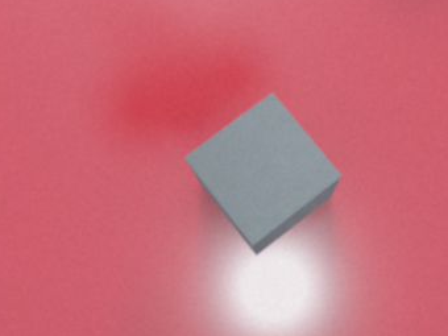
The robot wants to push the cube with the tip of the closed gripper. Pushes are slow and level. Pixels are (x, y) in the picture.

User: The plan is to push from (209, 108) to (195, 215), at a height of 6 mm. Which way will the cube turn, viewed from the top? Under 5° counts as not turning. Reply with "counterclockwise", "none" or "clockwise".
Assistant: counterclockwise
